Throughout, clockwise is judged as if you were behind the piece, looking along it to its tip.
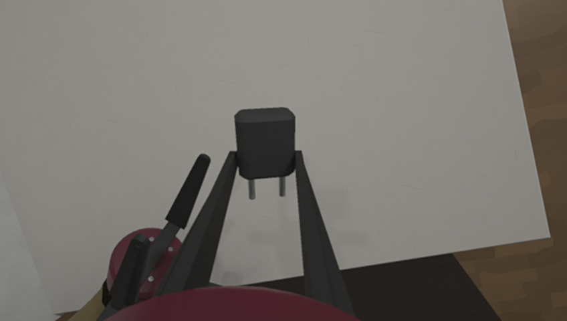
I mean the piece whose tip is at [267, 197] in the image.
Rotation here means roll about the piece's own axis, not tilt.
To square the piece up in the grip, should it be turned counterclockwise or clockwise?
clockwise
